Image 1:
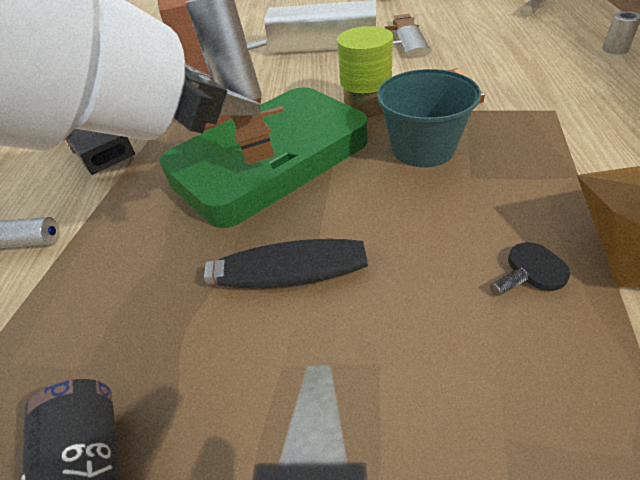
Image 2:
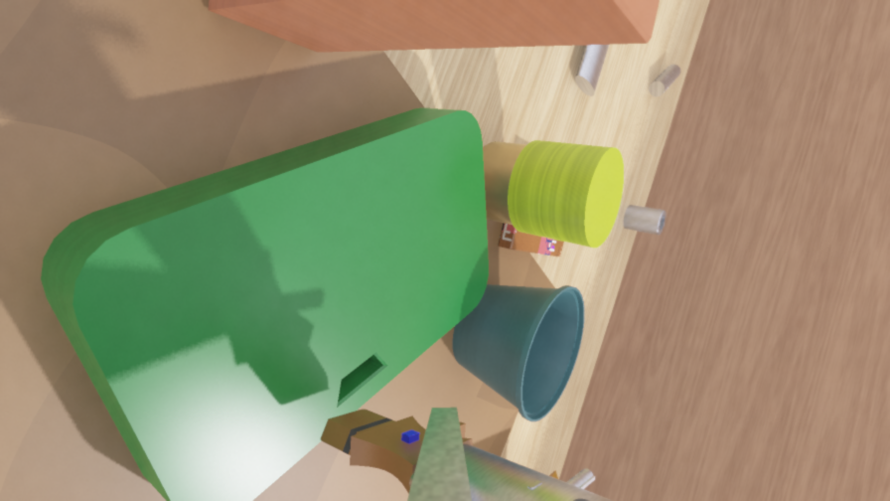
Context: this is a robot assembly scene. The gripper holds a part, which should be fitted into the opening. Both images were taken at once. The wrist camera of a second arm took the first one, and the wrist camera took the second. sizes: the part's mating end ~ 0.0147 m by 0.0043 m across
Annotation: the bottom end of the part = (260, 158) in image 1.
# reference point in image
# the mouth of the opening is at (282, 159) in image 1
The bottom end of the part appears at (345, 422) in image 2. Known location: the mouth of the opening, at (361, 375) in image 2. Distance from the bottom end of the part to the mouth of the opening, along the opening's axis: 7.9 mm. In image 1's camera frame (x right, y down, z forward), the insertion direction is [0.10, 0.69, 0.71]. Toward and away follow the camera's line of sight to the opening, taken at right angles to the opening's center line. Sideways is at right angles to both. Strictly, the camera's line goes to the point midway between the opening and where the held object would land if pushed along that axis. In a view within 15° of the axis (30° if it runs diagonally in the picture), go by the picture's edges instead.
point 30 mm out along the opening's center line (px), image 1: (272, 108)
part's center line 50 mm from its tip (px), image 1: (228, 58)
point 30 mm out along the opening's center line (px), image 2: (452, 423)
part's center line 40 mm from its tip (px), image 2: (483, 483)
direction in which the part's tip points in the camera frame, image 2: [-0.77, -0.06, 0.64]
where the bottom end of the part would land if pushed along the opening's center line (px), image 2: (323, 408)
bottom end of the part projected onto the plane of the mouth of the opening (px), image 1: (263, 171)

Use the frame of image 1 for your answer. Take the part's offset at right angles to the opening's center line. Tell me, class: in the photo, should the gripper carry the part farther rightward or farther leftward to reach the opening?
It should carry it farther rightward.

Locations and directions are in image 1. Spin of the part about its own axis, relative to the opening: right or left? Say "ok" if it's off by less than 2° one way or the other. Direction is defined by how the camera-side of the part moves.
left

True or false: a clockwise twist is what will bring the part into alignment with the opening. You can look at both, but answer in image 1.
False

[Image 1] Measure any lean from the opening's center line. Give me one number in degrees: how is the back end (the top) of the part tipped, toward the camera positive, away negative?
-9°

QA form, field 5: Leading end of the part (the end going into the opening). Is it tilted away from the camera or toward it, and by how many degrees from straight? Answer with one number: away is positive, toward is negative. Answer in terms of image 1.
-9°

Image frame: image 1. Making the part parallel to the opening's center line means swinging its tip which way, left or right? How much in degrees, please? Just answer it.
left, 5°

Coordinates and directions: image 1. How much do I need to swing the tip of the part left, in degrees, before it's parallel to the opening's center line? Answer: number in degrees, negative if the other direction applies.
5

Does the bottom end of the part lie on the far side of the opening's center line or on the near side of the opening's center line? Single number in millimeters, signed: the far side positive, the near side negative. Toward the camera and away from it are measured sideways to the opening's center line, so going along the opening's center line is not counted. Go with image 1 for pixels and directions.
-7.0

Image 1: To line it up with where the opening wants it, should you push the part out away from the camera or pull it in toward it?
Push out

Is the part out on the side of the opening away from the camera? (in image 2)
No

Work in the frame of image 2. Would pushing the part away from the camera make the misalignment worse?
No
